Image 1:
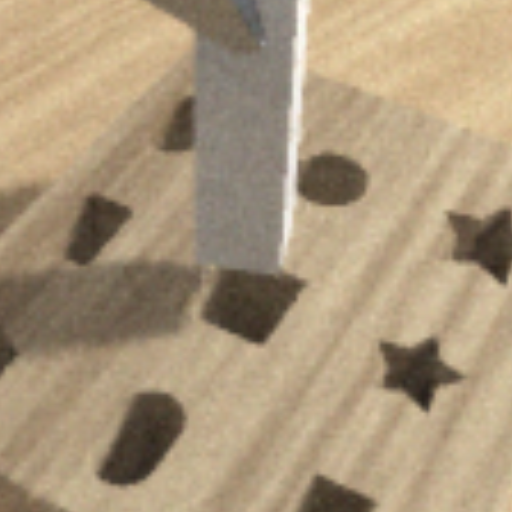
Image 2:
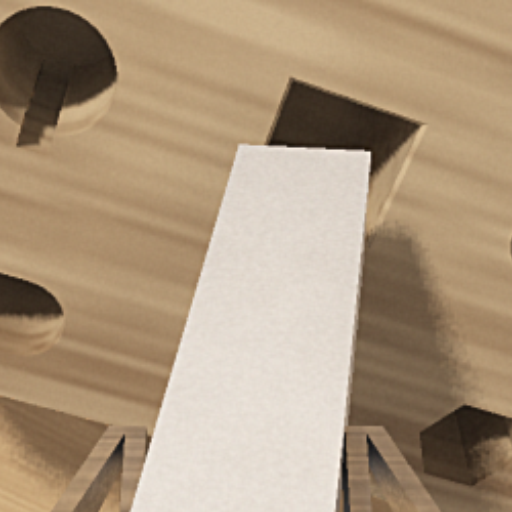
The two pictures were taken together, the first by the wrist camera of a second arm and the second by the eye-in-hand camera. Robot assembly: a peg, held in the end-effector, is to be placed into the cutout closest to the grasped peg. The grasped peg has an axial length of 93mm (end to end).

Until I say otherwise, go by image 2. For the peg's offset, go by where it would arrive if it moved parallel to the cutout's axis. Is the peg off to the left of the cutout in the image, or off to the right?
It's off to the left.
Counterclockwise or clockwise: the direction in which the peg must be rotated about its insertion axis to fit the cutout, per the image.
clockwise
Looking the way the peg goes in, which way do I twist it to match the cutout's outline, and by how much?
Clockwise, 19°
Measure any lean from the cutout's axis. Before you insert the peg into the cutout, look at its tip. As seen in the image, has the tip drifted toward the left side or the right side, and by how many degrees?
The right side, 7 degrees
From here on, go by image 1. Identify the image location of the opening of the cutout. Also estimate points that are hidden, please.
[243, 295]
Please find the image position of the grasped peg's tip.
[244, 245]
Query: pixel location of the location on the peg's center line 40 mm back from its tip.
[251, 76]
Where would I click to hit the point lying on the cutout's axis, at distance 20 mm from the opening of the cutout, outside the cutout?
[244, 227]
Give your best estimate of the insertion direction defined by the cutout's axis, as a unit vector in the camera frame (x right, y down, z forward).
[0.00, 0.64, 0.77]
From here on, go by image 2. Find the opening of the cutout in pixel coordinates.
[332, 166]
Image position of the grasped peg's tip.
[303, 205]
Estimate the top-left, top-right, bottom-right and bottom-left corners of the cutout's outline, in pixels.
[292, 82], [421, 127], [367, 243], [246, 204]
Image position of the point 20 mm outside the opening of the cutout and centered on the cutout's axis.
[340, 236]
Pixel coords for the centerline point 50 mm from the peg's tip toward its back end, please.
[261, 429]
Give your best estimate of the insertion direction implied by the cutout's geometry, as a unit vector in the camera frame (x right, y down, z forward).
[0.00, -0.65, 0.76]
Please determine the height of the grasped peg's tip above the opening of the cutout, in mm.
10.2 mm
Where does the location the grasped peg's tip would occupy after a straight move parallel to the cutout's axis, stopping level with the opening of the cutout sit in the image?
[300, 171]
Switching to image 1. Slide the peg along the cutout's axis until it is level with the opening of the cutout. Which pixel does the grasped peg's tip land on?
[243, 279]
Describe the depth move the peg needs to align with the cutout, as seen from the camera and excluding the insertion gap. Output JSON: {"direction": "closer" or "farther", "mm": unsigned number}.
{"direction": "closer", "mm": 4.4}
